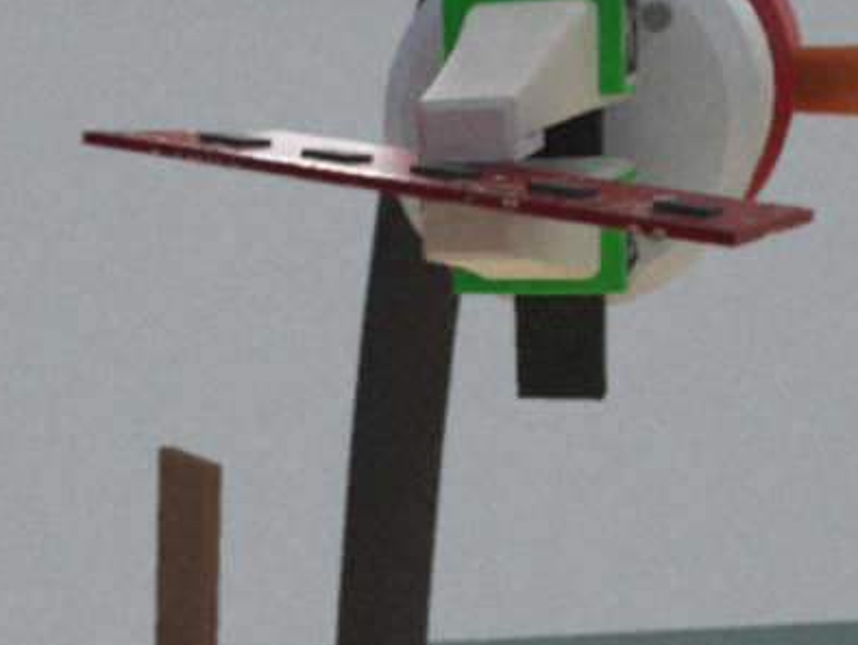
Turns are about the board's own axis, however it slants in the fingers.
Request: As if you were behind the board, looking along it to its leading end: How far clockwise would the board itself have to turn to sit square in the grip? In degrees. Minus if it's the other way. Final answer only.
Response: 9

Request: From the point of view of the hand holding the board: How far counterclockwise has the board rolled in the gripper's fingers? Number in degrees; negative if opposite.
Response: 9
